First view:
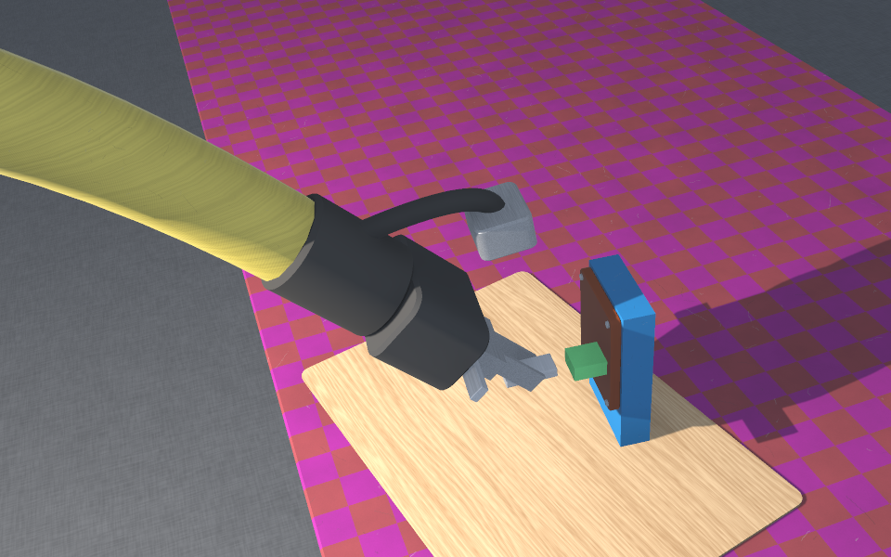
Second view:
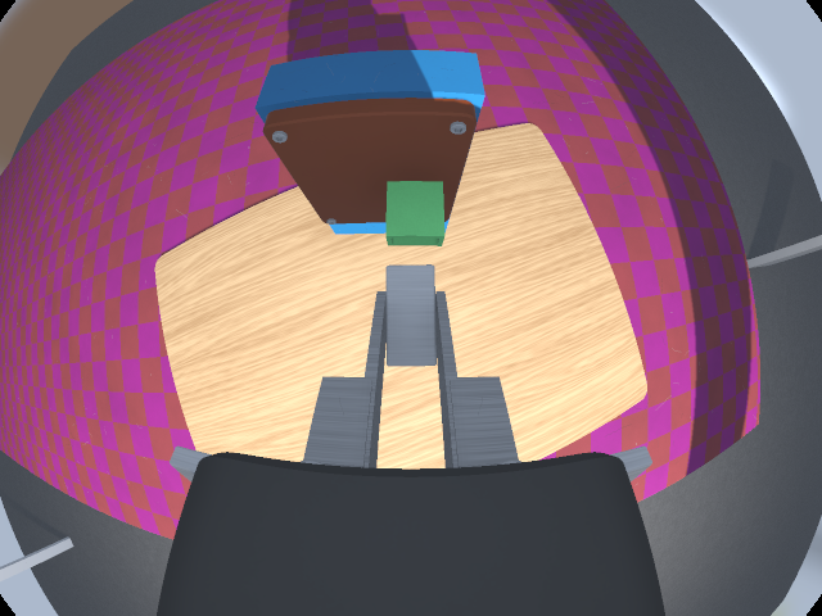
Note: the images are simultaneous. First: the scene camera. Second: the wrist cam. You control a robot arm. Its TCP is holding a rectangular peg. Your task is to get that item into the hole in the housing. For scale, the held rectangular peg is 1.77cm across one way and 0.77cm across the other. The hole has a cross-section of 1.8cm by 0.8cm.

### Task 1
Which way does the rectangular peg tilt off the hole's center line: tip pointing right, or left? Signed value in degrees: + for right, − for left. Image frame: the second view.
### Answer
-1
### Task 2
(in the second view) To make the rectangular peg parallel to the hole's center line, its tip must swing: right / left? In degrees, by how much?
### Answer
Right, 1°
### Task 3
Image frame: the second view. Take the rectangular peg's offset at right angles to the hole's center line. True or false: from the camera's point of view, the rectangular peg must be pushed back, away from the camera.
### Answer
True
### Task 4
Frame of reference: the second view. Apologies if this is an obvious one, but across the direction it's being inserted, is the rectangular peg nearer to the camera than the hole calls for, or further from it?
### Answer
nearer
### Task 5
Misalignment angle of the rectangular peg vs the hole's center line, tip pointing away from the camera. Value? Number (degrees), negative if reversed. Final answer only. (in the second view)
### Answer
-1
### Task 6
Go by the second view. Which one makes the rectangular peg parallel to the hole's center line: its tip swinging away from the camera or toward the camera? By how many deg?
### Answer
Away, 1°
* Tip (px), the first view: (553, 364)
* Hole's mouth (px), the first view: (569, 364)
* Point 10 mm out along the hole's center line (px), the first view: (555, 367)
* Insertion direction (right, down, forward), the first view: [0.98, -0.19, 0.09]
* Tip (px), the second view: (410, 267)
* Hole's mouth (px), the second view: (415, 241)
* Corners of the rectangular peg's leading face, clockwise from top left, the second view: (386, 265), (433, 264), (432, 268), (388, 269)
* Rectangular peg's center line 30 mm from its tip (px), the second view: (411, 348)
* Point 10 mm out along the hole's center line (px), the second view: (415, 266)
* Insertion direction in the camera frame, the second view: [0.00, -0.99, 0.12]
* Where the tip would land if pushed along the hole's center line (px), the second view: (410, 239)
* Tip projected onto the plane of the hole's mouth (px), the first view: (568, 361)
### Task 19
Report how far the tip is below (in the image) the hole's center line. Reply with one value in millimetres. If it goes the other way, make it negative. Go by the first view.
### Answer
-2
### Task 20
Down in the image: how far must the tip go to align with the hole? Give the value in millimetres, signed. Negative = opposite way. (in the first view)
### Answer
2
